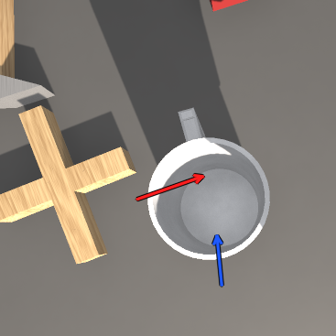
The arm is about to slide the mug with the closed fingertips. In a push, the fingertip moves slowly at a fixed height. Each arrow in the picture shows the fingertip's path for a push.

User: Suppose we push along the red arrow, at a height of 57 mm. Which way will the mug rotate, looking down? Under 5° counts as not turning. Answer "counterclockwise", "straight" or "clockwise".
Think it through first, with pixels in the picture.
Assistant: The push goes from [137, 199] to [202, 176].
In the picture, it goes mostly right.
The center of mass is at [214, 197].
The push's line passes above the center of mass.
Pushing right, above the center of mass, turns it clockwise.
Answer: clockwise
